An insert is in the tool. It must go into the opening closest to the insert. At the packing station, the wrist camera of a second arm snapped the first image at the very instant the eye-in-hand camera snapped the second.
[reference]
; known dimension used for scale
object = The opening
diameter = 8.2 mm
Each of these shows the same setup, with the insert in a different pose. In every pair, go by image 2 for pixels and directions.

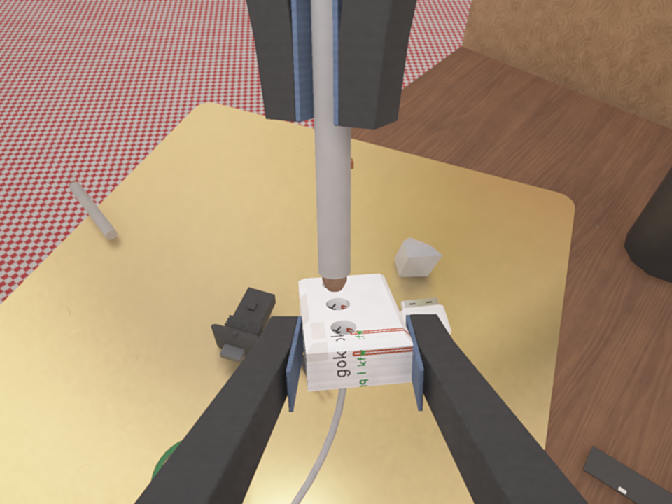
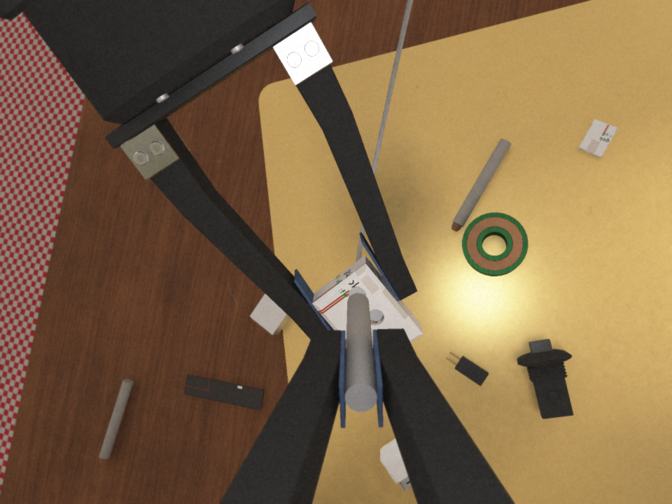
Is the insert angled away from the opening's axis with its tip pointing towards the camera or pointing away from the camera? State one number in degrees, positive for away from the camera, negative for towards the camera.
-0.4
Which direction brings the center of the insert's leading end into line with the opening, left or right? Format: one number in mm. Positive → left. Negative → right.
+0.3
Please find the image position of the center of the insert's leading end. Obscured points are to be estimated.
[357, 298]
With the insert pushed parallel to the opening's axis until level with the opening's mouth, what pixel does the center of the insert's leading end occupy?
[357, 286]
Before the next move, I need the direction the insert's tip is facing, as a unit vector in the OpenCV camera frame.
[0.03, -0.28, 0.96]

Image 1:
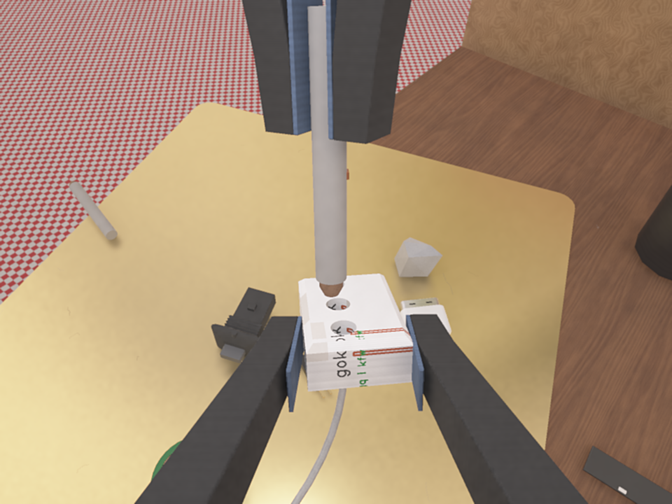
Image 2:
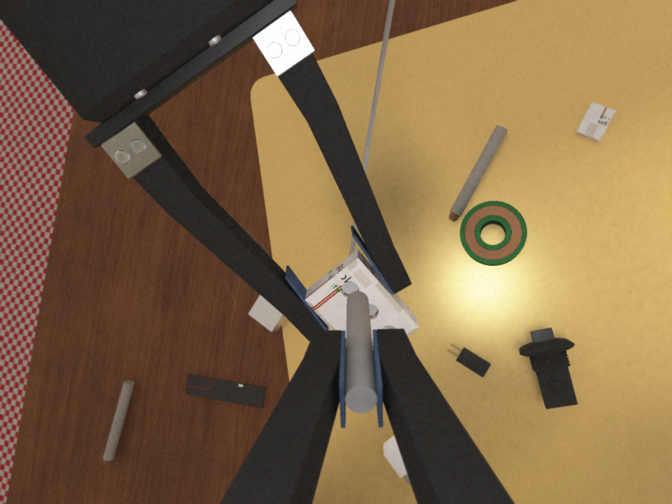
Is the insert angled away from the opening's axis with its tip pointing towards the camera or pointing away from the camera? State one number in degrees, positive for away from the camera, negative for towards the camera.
-0.7
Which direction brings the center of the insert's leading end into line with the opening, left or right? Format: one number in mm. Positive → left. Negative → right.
+3.3
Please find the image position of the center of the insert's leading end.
[357, 296]
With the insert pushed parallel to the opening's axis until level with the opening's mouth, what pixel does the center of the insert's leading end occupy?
[357, 286]
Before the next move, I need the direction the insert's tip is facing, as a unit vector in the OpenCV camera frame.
[0.03, -0.30, 0.95]

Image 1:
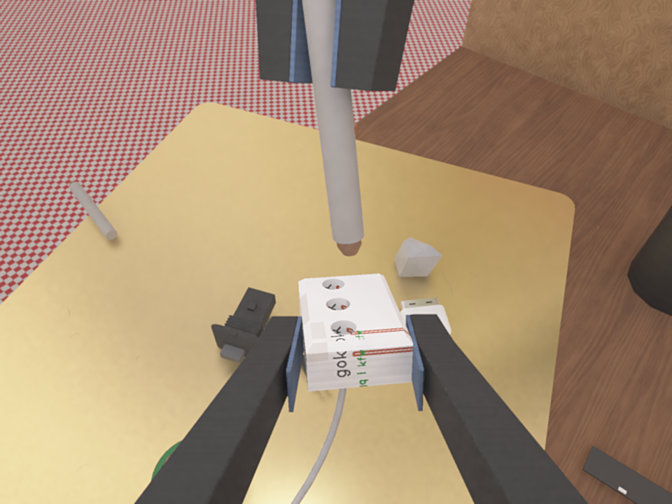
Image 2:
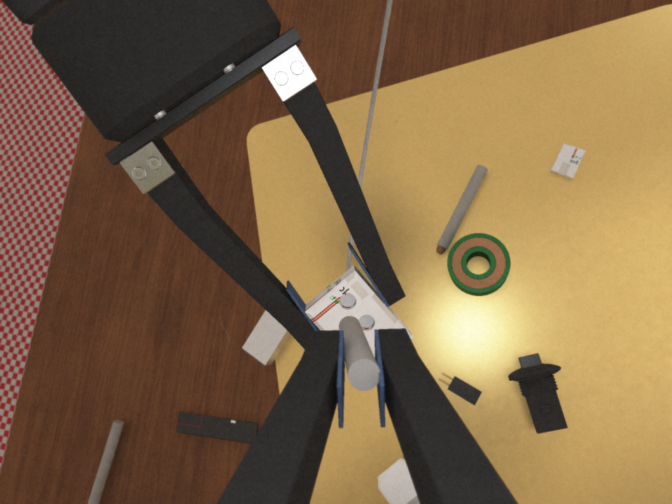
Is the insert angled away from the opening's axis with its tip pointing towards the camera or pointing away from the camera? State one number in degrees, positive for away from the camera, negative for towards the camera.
+7.1
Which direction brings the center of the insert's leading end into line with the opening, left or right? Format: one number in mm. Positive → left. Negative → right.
-0.5
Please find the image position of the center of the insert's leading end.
[348, 324]
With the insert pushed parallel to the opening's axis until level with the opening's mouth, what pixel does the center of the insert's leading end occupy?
[347, 308]
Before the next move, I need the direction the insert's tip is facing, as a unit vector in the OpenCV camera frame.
[-0.03, -0.04, 1.00]

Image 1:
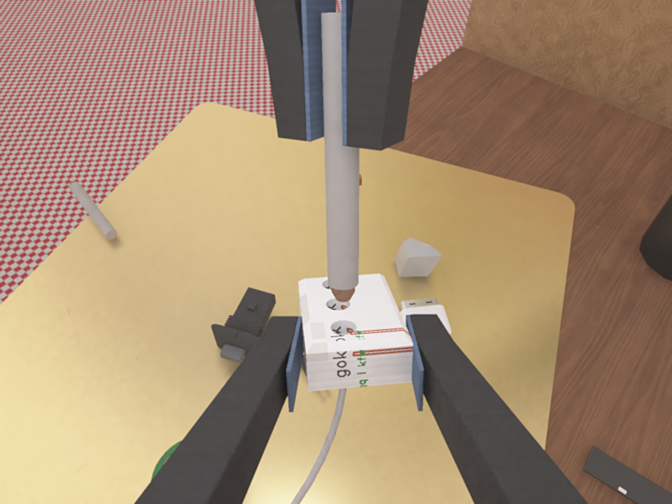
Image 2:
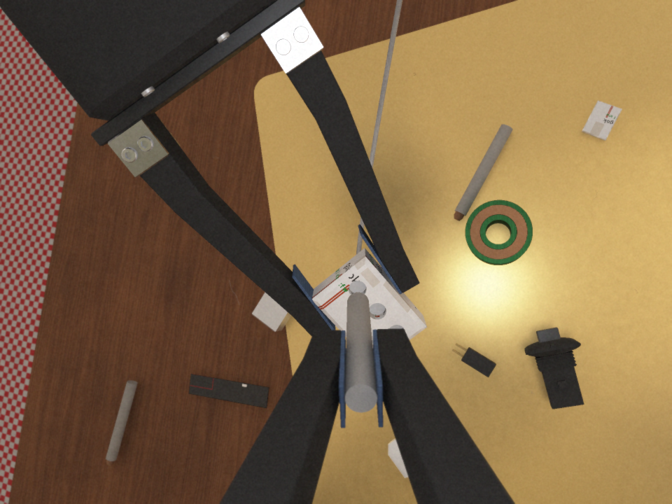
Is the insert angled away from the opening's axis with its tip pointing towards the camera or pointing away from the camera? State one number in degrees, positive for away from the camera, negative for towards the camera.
0.0
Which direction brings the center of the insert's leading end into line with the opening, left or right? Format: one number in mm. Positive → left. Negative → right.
0.0
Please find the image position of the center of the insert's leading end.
[357, 297]
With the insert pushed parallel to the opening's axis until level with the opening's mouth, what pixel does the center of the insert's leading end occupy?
[357, 289]
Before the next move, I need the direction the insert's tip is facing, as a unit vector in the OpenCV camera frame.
[0.03, -0.28, 0.96]

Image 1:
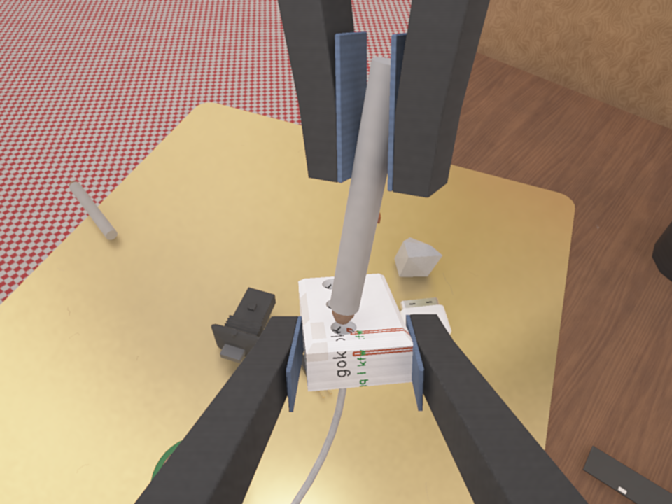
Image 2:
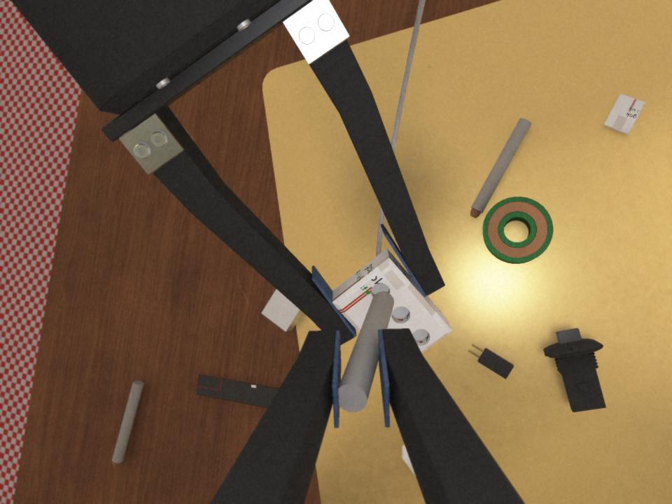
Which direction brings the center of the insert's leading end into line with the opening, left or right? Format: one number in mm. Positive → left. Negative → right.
+1.5
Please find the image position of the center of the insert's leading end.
[384, 296]
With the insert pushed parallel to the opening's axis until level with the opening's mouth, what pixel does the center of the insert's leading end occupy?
[384, 295]
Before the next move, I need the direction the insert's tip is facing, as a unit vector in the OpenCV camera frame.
[0.21, -0.29, 0.93]

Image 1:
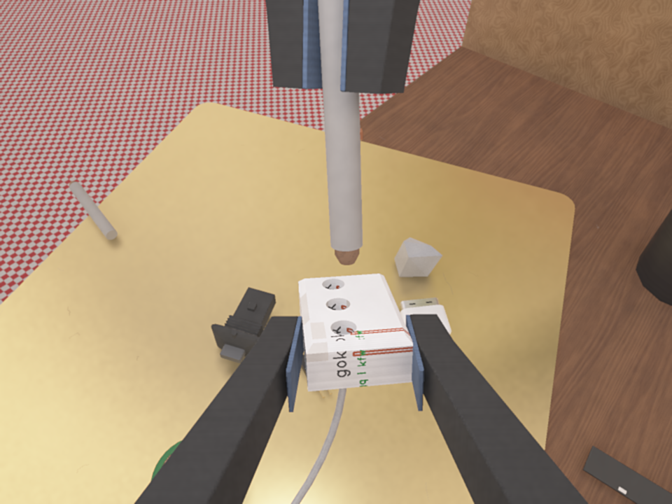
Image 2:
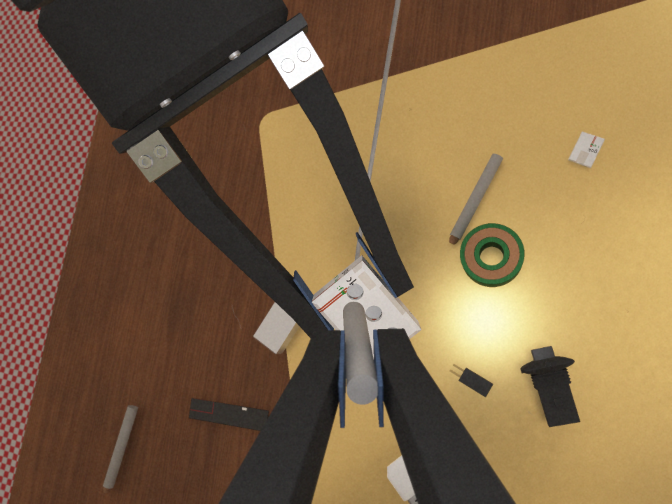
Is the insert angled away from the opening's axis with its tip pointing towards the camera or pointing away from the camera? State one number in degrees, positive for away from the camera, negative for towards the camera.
0.0
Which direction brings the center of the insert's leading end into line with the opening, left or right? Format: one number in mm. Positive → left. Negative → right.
-0.8
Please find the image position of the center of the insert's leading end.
[353, 308]
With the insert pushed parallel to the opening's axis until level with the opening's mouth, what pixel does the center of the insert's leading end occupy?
[353, 294]
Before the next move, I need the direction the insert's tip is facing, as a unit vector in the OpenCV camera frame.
[0.00, -0.19, 0.98]
